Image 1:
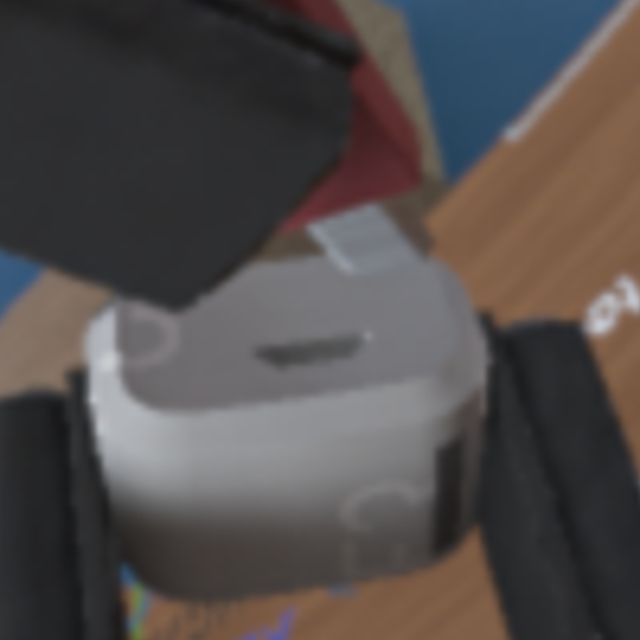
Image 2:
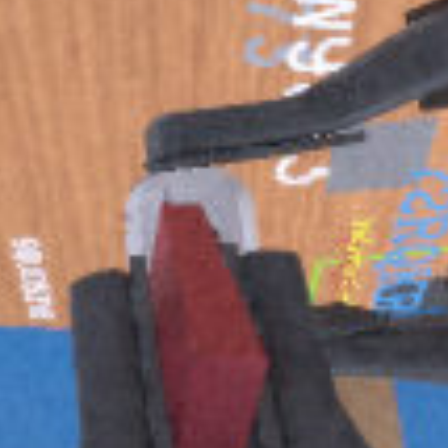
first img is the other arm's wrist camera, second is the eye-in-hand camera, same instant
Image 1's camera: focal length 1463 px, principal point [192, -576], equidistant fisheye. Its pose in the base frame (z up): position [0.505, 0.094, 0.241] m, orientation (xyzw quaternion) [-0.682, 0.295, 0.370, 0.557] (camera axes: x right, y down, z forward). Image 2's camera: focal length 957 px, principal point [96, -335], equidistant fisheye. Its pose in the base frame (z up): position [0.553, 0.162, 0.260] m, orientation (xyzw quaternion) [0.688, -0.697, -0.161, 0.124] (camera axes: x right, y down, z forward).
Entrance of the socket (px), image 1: [313, 351]
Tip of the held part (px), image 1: [392, 263]
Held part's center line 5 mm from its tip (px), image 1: [356, 221]
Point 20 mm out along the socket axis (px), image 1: [302, 95]
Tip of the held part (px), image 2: [165, 210]
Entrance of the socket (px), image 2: [213, 251]
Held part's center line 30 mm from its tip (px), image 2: [203, 365]
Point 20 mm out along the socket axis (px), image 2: [228, 270]
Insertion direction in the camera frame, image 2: [0.05, 0.49, 0.87]
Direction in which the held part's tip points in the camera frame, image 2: [-0.05, 0.05, 1.00]
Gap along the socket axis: 0.13 cm
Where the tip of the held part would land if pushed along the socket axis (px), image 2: [165, 209]
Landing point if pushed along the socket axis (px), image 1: [392, 278]
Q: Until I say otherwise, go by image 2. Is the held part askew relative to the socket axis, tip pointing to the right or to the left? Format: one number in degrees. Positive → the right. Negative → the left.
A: -5
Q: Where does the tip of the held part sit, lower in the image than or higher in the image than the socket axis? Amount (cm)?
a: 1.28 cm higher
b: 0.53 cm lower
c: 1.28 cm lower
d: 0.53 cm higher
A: d
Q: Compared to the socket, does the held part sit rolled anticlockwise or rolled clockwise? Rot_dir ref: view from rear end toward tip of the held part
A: Clockwise
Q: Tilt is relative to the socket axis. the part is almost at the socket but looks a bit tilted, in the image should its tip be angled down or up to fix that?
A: its tip should be angled down.
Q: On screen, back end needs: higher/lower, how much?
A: Higher, 26°
